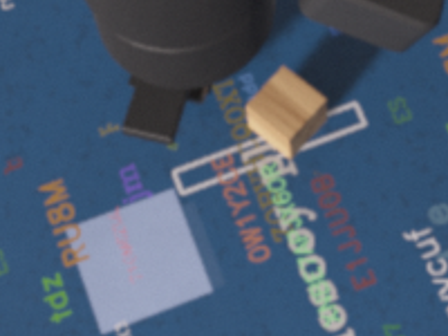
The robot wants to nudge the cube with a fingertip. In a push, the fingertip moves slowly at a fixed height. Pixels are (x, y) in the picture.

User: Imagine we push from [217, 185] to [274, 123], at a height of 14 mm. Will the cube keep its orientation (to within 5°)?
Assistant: Yes
